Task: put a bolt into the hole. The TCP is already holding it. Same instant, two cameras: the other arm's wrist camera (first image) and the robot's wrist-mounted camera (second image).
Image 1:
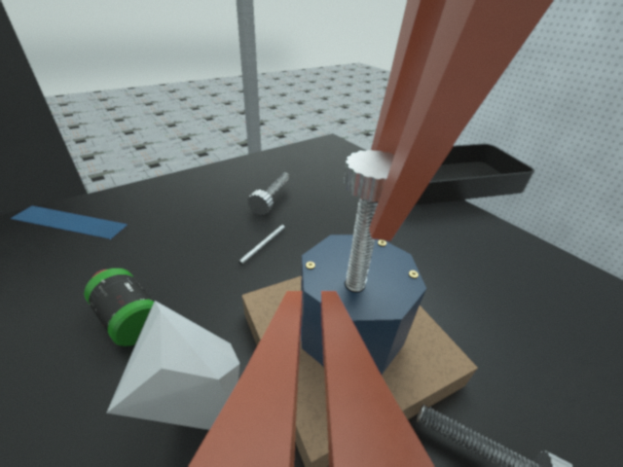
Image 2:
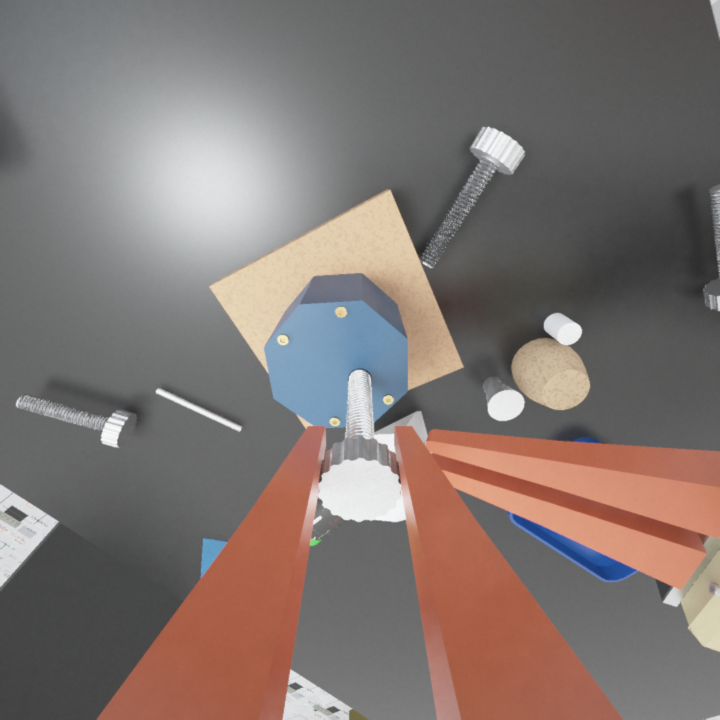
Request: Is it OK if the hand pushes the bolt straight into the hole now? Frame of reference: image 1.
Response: Yes. It's lined up and straight, so slide it straight in.
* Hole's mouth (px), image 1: [354, 284]
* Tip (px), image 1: [355, 284]
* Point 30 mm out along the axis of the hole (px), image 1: [362, 246]
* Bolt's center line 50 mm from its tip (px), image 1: [368, 216]
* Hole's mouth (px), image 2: [360, 379]
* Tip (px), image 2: [359, 378]
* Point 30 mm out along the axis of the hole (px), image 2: [359, 410]
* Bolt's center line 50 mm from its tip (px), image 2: [359, 437]
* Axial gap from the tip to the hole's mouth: 0 mm
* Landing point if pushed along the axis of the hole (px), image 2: [359, 378]
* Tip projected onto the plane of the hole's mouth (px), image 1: [355, 284]
